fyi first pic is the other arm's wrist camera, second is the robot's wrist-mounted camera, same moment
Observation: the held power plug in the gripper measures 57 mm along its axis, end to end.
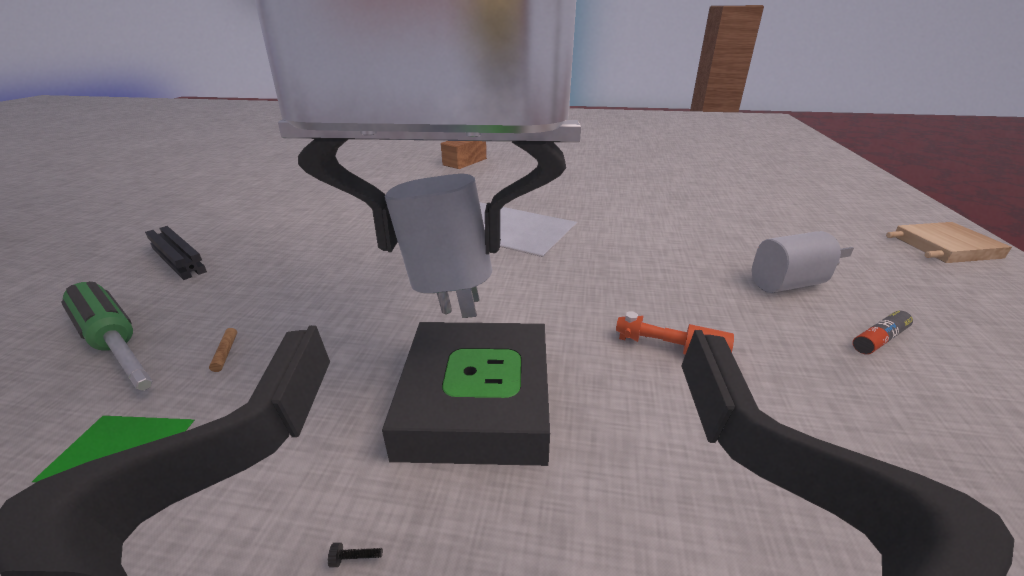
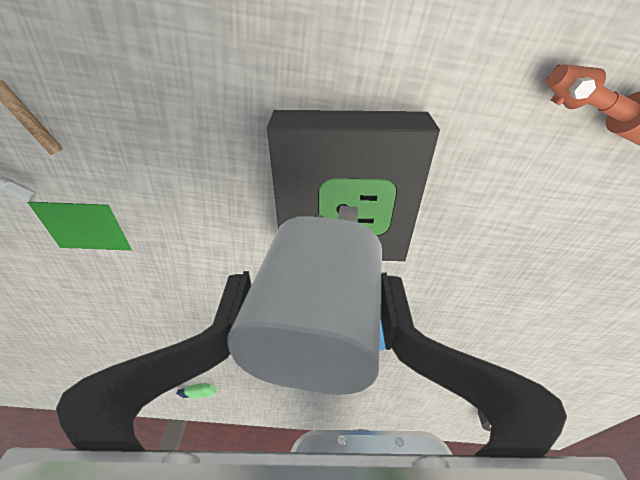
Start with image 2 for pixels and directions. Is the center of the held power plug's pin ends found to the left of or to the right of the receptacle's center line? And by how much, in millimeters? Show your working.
Tip at (334, 220), receptacle at (355, 209)
Gap along the axis ≈ 24.3 mm
Pushed straight in, it lands at (333, 185)
Its miss has a component of 20.4 px left
Scale that way ≈ 2.28 px/mm
Offset = 20.4 / 2.28 = 8.9 mm
=> Left, 8.9 mm
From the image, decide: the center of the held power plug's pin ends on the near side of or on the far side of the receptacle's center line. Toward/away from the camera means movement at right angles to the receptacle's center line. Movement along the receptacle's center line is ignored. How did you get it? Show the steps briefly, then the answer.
Image 2: tip at (334, 220), receptacle at (355, 209)
Image 1: tip at (460, 310), receptacle at (483, 371)
Let g be the gap along the axis, d the offset away from image 2's camera, and s the offset to the right in image 2
s ≈ -8.9 mm
In image 2 it looks 3.2 mm out along the axis: 0.59 g + 0.81 d + 0.04 s = 3.2
In image 1 it looks 27.0 mm out along the axis: 0.74 g - 0.67 d - 0.01 s = 27.0
Solving: g = 24.3 mm, d = -13.3 mm
=> Near side
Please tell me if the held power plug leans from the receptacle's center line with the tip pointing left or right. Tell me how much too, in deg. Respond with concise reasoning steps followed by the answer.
Tip at (334, 220)
50 mm back along its center line: (307, 336)
If it were straight, that would be at (336, 344)
The difference has a component of 27.7 px left
At about 4.03 px/mm, that's 27.7 / 4.03 = 6.9 mm
Its back end leans asin(6.9 / 50) = 8° that way, so its tip points right
=> Right, 8 deg
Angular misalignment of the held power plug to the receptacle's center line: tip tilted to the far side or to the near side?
Far side
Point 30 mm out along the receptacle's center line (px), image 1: (480, 316)
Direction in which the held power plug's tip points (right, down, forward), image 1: [0.15, 0.87, 0.47]
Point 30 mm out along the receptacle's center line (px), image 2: (360, 256)
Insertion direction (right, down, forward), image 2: [0.03, -0.66, 0.75]
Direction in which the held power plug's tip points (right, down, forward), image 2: [0.17, -0.62, 0.77]
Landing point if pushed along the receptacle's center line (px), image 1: (463, 352)
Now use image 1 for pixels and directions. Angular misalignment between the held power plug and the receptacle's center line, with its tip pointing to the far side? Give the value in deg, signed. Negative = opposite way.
-4
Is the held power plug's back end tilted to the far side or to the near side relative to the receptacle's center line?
Far side
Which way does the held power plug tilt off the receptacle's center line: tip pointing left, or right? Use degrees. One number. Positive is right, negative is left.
8
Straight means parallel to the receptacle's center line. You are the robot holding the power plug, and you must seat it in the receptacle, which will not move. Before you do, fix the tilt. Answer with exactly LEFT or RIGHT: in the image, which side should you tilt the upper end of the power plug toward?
RIGHT
